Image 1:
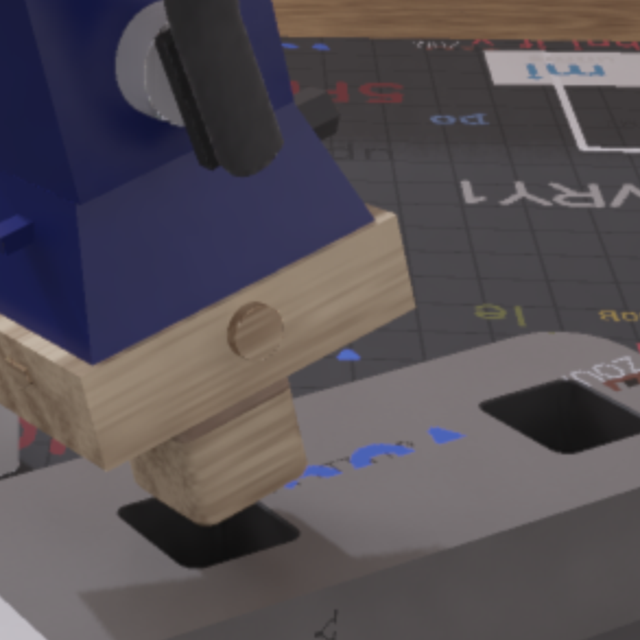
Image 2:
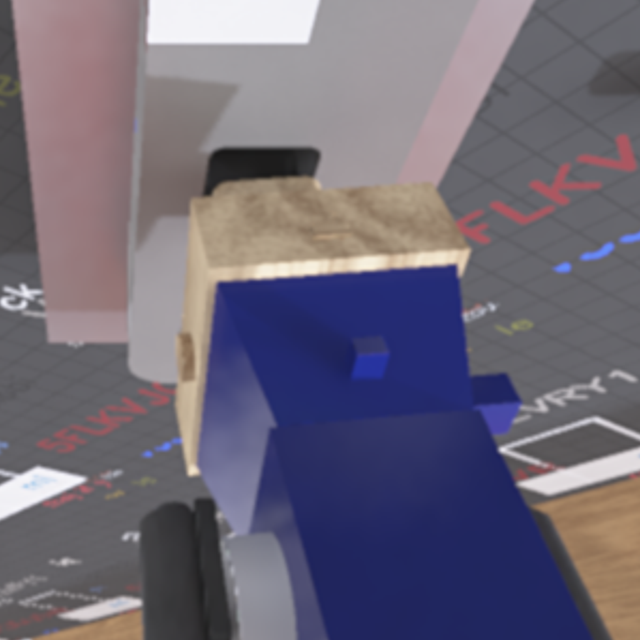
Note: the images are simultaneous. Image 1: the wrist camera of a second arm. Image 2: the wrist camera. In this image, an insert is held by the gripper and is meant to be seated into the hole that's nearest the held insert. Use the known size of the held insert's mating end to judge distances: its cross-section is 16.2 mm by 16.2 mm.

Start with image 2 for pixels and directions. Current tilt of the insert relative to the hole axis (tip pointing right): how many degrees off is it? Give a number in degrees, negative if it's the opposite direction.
-7.9
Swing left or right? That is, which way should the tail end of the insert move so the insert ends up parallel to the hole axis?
left
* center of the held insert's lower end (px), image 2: (260, 217)
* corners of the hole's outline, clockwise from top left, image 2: (212, 148), (321, 148), (301, 210), (202, 210)
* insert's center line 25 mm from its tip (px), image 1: (175, 298)
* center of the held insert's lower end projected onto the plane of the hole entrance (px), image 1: (220, 519)
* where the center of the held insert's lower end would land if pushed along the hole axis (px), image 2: (257, 187)
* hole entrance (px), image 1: (207, 522)
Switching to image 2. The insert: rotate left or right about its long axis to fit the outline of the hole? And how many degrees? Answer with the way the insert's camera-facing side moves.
0.0°
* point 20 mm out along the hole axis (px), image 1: (211, 375)
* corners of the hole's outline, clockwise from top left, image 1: (113, 510), (223, 478), (304, 535), (189, 571)
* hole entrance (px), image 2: (259, 180)
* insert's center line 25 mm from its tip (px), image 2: (302, 342)
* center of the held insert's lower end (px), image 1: (221, 477)
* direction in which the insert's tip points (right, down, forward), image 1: [0.29, 0.88, 0.38]
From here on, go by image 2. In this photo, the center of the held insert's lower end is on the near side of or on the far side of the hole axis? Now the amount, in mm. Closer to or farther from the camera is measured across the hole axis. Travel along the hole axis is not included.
2 mm to the far side
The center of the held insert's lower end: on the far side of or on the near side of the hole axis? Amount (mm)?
2 mm to the far side
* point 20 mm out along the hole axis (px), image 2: (273, 291)
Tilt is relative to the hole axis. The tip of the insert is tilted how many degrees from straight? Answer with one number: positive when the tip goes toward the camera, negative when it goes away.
-11.8°
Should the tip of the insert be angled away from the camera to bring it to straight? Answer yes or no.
no
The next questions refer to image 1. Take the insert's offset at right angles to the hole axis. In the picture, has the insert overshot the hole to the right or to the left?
It has overshot to the right.
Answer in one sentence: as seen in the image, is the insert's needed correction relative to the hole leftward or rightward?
Its needed correction is leftward.
